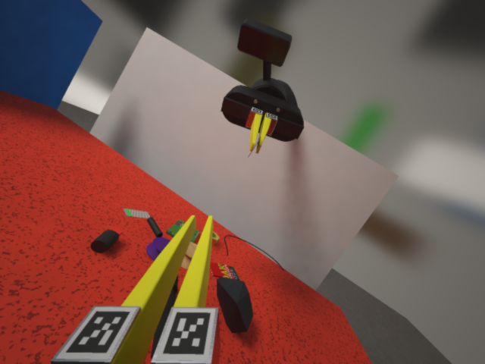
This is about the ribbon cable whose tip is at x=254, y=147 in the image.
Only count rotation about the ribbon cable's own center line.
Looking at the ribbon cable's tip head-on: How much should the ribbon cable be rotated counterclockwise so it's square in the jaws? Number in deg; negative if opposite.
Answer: 13
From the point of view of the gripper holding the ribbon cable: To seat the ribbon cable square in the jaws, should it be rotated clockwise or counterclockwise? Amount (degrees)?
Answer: clockwise, 13°
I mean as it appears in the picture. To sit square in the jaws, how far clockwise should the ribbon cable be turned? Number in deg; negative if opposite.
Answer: -13
